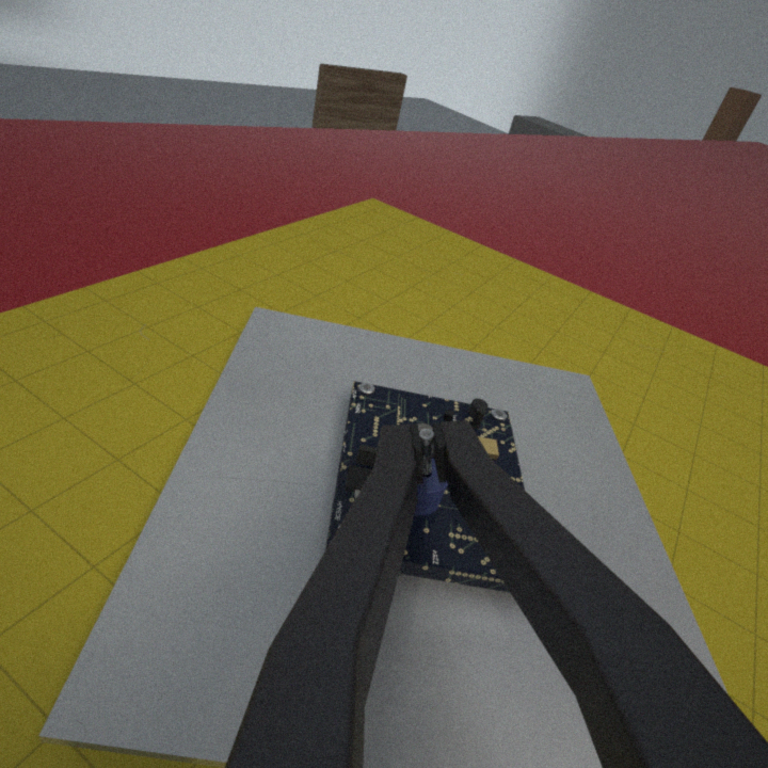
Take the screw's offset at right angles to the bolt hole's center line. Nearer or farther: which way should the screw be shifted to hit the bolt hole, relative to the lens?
Farther

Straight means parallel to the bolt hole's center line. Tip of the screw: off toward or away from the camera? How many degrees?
Away, 9°

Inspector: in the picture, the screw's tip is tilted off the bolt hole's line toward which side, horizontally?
Right
